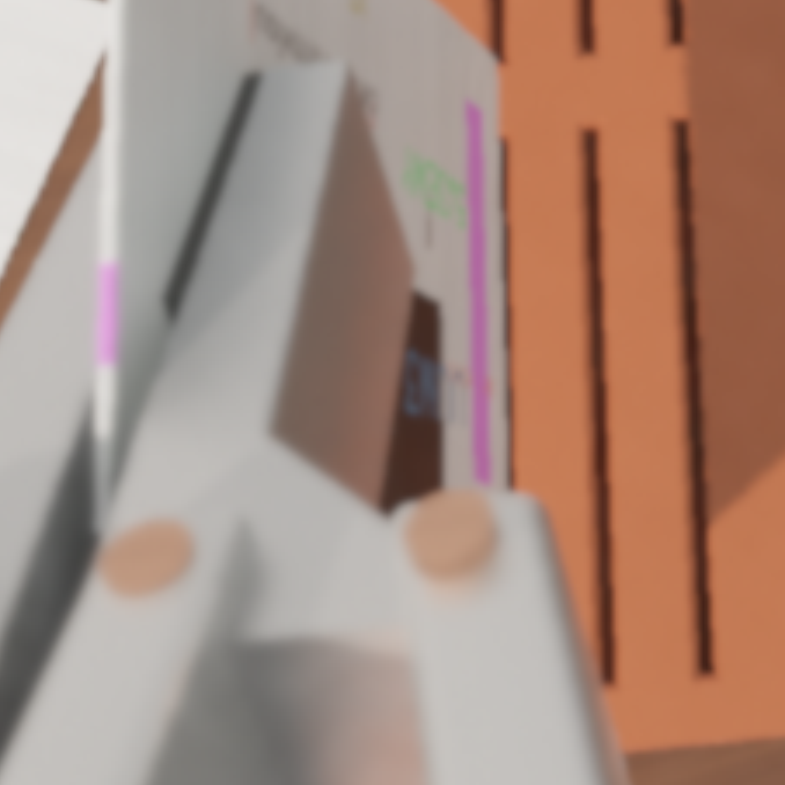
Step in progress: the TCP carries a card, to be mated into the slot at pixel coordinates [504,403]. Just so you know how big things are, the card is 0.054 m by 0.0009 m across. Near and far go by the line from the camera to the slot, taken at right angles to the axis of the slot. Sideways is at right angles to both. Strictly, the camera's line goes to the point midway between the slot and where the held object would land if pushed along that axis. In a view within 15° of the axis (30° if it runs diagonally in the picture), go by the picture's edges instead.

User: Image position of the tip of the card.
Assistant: [500, 348]
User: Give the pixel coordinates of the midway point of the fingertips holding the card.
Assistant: [276, 180]
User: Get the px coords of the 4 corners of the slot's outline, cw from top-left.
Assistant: [491, 143], [506, 142], [517, 683], [502, 685]
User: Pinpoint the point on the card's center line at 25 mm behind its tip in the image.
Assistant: [421, 309]
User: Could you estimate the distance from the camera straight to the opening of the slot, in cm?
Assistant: 24.5 cm
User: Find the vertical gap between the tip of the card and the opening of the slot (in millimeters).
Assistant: 21
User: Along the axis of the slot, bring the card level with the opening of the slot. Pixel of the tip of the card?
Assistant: [552, 378]
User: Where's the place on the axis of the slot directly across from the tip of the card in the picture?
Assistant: [447, 374]
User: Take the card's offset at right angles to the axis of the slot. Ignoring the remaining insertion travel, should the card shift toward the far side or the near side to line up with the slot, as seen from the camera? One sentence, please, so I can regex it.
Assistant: It should shift toward the far side.
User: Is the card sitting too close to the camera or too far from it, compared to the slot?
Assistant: Too close
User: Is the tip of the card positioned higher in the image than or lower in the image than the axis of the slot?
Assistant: higher
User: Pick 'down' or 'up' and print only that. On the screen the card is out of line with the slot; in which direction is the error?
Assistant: up
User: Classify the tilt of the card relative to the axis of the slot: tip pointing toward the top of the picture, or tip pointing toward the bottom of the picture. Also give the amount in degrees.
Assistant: 1.2° up
